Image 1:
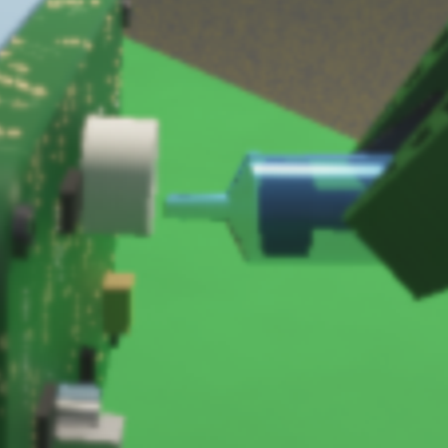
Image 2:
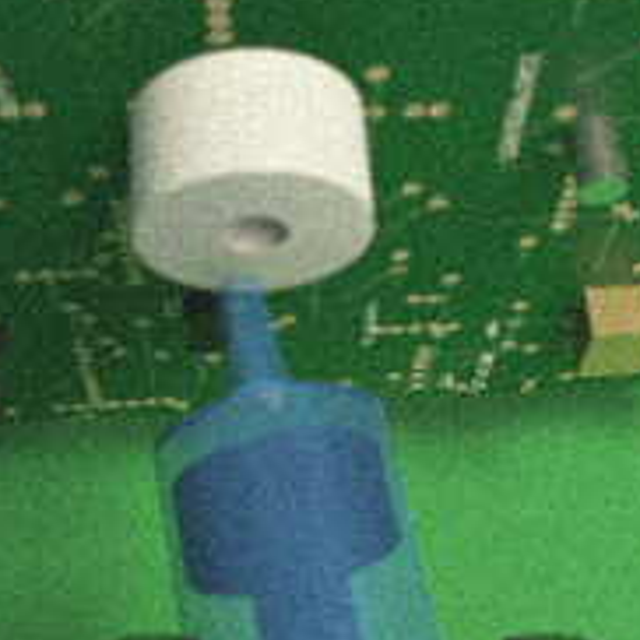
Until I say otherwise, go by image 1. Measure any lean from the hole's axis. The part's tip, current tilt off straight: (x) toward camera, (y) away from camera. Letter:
x
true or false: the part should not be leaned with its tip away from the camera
false
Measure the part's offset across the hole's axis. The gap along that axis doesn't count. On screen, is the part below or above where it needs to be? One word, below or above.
below
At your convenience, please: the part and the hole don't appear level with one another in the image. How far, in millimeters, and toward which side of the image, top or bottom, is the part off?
Toward the bottom, 3.8 mm
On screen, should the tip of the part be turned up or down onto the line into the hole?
up
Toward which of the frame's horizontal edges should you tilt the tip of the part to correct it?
Toward the top edge
